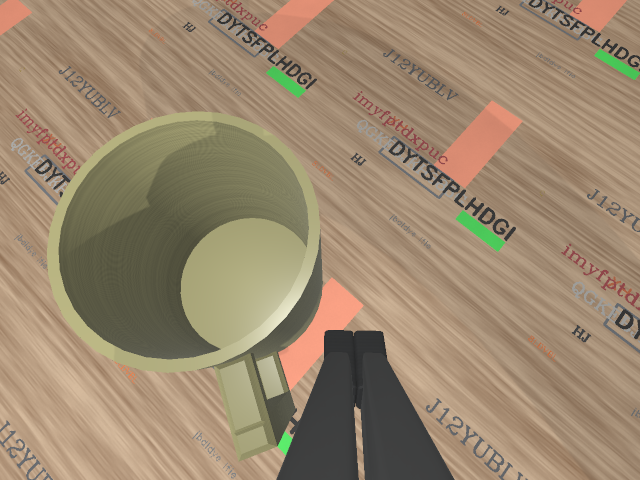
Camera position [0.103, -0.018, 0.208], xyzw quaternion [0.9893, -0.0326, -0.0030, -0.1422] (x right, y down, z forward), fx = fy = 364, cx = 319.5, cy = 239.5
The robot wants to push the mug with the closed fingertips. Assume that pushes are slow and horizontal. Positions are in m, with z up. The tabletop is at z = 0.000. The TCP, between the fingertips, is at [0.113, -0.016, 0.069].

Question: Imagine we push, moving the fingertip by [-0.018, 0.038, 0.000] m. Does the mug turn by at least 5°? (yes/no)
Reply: yes

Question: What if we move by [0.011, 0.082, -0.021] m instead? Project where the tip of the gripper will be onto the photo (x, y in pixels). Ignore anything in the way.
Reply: [357, 166]

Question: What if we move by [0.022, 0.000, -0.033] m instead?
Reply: [395, 339]
